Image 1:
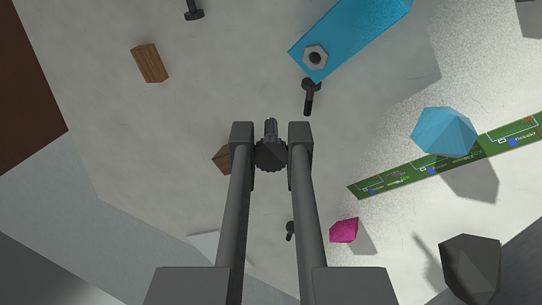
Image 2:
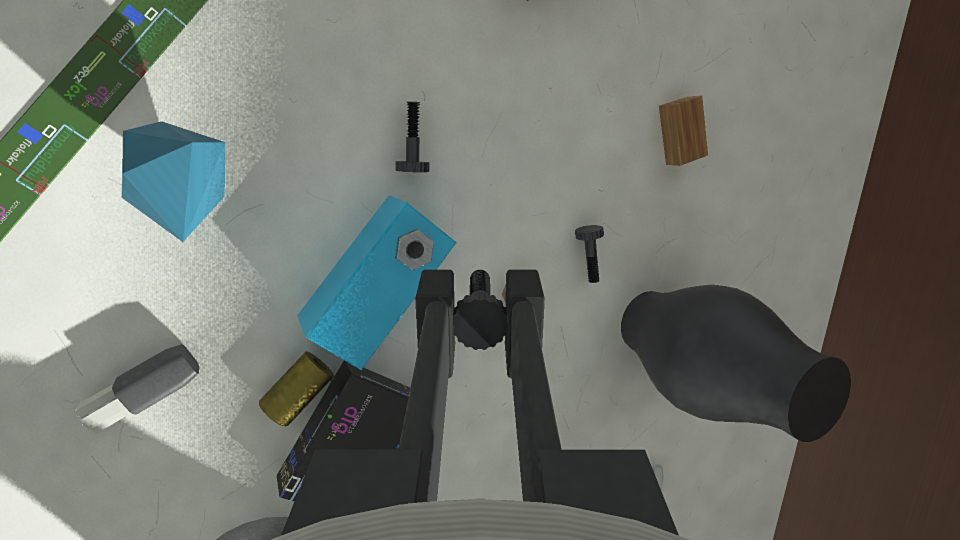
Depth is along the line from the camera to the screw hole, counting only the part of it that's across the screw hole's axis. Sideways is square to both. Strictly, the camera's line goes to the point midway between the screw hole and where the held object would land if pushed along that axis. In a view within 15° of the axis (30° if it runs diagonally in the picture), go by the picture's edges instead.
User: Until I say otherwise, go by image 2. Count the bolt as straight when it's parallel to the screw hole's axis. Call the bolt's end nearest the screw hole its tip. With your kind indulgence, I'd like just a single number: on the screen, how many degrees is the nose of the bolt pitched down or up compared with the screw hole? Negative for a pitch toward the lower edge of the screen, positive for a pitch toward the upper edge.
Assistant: +21°
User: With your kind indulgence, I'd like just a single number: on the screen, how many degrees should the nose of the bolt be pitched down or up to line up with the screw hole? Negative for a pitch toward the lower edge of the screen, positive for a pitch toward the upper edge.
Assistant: -21°
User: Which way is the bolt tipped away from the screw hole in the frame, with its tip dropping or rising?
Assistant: rising
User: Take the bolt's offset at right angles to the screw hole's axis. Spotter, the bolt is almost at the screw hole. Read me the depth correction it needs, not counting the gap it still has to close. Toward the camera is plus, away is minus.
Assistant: -2 mm
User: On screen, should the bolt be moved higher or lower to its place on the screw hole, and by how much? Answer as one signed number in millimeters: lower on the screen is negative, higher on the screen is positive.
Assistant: -3 mm
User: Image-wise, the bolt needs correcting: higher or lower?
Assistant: Lower
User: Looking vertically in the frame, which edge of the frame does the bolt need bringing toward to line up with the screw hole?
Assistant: The bottom edge
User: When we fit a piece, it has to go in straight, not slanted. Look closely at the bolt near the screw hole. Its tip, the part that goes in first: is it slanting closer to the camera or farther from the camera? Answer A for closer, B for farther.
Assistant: B
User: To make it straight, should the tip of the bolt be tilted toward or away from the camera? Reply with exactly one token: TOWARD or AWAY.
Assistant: TOWARD
